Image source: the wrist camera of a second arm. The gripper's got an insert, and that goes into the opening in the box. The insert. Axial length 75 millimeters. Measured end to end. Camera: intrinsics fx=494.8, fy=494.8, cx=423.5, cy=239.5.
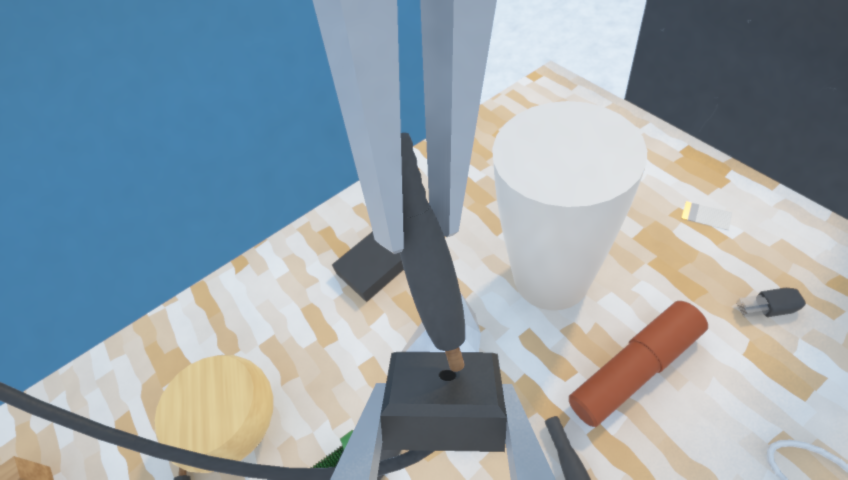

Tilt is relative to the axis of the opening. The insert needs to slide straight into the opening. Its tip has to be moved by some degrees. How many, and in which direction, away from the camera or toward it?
2 degrees, toward the camera.
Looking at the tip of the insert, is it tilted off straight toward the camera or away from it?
Away
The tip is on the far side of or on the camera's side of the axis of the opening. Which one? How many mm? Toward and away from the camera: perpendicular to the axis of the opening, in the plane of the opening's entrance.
1 mm to the far side
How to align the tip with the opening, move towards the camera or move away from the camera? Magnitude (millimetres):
1 mm towards
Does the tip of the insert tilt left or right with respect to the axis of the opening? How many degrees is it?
13° right
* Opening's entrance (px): (447, 375)
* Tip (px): (457, 366)
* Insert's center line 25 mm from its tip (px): (438, 301)
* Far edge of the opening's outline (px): (447, 369)
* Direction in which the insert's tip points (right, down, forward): [0.25, 0.87, 0.42]
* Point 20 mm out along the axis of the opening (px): (447, 321)
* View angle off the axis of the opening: 50°
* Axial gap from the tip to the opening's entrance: 3 mm
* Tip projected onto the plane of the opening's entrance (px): (457, 373)
